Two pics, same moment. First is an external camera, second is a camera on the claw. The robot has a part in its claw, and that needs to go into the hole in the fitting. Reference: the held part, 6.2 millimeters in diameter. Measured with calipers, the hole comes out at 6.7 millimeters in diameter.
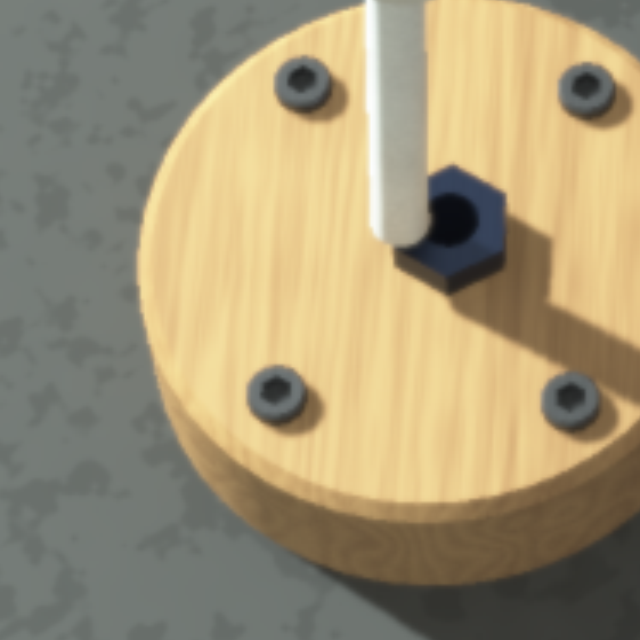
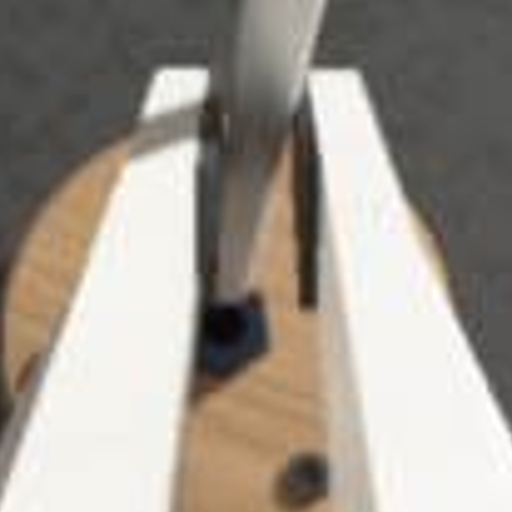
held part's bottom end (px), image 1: (400, 222)
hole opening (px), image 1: (449, 219)
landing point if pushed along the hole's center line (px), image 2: (227, 287)
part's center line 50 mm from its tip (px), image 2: (250, 164)

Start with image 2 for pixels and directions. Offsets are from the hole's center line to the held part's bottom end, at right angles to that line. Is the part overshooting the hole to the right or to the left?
right

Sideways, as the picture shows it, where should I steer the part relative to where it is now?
Further left
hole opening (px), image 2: (223, 324)

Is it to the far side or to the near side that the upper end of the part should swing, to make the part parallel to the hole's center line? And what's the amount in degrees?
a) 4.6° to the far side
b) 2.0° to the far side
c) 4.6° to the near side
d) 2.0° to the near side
a
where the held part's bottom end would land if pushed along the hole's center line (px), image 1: (401, 232)

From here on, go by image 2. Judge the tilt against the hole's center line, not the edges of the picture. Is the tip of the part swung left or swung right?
It's swung left.
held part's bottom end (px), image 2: (226, 282)
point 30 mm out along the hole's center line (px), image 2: (218, 249)

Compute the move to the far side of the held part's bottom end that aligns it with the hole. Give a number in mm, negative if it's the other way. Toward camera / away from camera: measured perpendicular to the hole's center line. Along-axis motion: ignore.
-5.3

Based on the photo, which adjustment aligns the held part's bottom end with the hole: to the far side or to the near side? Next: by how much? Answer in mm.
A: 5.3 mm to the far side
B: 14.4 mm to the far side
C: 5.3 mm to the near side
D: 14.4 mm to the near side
C
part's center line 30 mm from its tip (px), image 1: (397, 62)

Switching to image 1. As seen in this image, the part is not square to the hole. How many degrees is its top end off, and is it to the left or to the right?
3.3 degrees, to the right

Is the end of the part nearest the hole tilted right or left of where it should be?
left
